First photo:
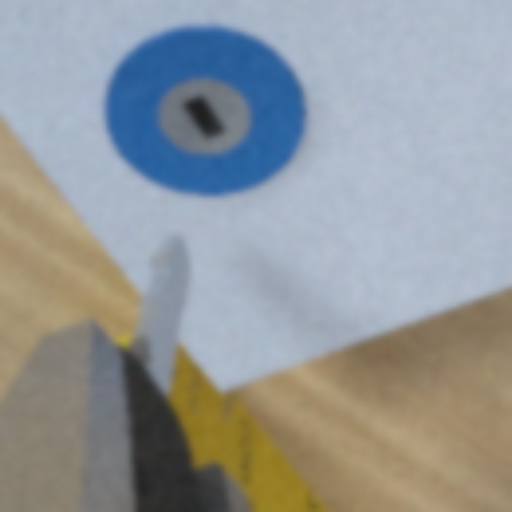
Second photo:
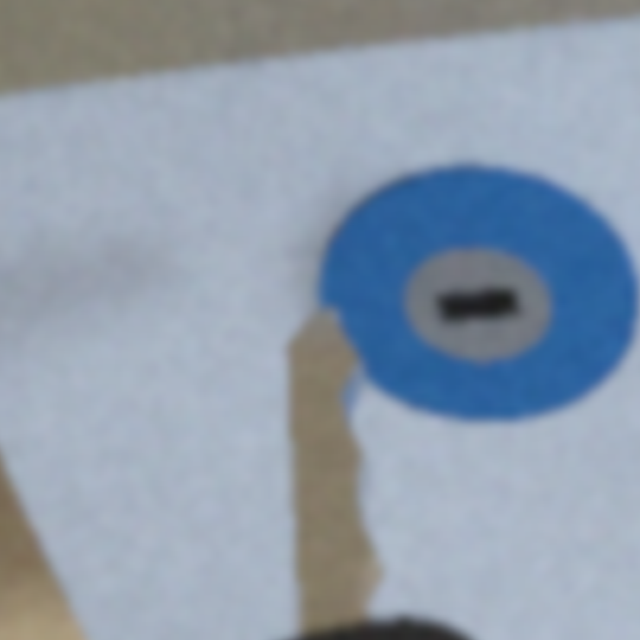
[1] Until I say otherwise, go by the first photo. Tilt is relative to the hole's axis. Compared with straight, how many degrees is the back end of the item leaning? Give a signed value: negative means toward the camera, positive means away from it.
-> -10°
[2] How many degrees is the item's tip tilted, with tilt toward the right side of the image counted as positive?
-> 3°
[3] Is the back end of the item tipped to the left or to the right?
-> left
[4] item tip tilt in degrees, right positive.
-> 3
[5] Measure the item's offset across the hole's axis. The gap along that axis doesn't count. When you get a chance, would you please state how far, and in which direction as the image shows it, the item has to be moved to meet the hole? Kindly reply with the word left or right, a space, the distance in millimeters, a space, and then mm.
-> right 2.0 mm
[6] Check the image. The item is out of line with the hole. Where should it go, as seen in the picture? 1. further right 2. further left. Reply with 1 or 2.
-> 1
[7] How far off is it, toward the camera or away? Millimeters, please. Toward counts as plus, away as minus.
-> -12.6 mm
